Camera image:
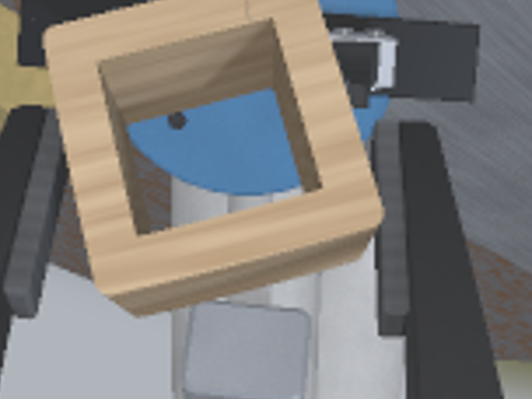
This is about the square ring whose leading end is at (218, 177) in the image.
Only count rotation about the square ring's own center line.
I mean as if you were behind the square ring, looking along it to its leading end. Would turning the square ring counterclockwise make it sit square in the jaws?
no
